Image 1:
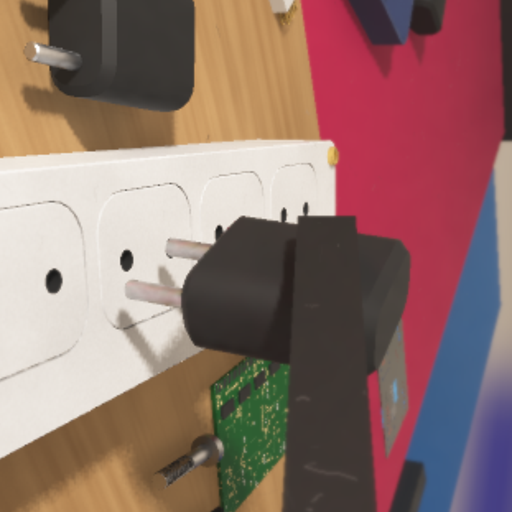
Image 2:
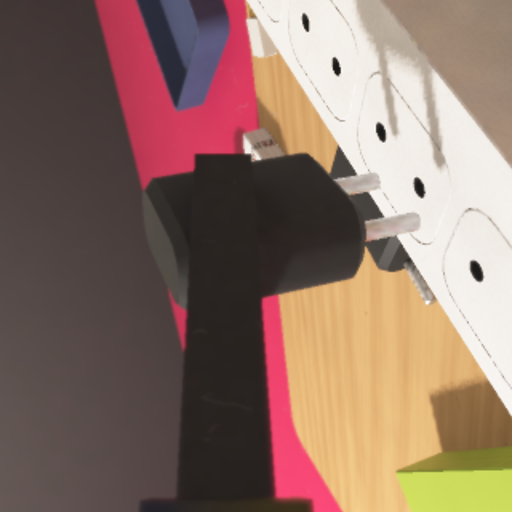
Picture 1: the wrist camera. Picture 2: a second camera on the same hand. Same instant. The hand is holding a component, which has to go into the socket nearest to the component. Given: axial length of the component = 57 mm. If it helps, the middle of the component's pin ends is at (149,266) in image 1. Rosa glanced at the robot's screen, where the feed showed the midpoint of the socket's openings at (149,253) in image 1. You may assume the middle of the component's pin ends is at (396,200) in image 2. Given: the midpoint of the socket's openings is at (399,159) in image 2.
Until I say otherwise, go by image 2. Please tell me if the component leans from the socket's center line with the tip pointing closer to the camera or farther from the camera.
Farther
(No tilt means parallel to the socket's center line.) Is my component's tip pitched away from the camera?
Yes.
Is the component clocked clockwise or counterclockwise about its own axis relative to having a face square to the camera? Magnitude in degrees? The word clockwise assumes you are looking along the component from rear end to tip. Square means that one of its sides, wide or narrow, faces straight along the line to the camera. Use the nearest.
Clockwise, 35°
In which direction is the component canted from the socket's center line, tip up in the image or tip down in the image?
Down
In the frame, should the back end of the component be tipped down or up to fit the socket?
down
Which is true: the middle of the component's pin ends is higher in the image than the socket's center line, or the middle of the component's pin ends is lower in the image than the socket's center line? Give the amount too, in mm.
Lower, 9 mm
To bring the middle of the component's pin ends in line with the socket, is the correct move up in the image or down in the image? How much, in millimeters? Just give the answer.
Up, 9 mm
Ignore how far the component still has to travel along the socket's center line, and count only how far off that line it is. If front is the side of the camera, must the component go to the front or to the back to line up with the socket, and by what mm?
To the back, 7 mm.
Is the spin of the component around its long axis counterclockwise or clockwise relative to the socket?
Counterclockwise
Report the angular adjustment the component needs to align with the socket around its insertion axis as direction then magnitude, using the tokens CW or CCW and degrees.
CW 20
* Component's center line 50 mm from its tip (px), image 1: (362,303)
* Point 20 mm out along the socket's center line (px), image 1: (223,259)
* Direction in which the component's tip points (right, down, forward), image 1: [-0.95, -0.17, 0.26]
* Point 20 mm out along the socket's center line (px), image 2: (325,182)
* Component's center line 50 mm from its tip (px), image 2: (190,239)
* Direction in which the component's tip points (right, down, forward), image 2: [0.95, -0.19, 0.25]
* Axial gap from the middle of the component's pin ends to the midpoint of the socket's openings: 7 mm
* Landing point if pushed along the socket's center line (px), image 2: (423,191)
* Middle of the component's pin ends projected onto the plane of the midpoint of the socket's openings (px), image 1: (122,264)
